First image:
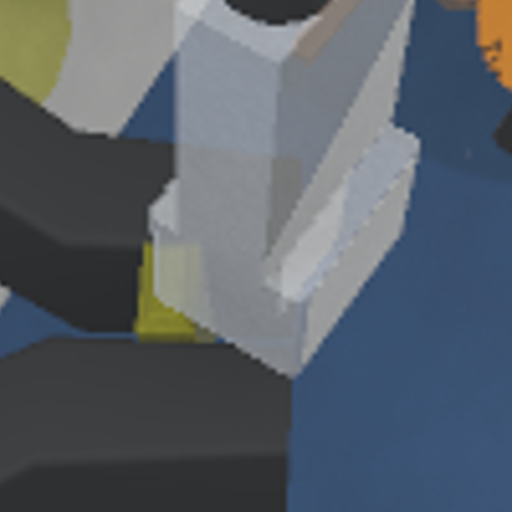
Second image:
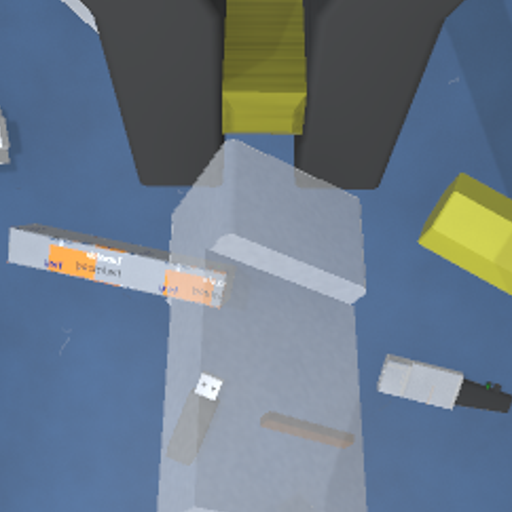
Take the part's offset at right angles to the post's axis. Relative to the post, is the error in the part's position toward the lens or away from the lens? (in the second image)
Away from the lens
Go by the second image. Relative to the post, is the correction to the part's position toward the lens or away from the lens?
Toward the lens
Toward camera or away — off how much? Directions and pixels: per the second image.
9 mm away from the camera.
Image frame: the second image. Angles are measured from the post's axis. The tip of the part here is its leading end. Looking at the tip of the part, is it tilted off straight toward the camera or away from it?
Toward
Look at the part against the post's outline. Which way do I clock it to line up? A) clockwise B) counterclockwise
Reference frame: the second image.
B
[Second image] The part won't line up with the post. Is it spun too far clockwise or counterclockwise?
It's spun 30° too far clockwise.
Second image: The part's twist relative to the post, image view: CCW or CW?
CW
